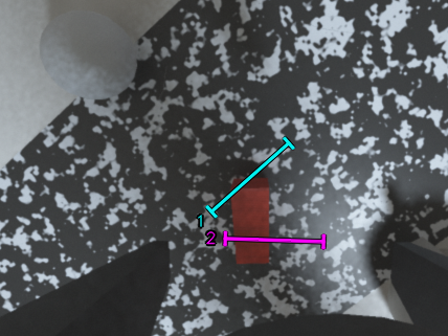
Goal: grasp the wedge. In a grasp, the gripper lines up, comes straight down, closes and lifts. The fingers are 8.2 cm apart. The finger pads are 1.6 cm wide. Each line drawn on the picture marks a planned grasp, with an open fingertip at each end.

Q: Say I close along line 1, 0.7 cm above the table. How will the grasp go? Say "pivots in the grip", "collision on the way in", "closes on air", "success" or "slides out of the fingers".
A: slides out of the fingers
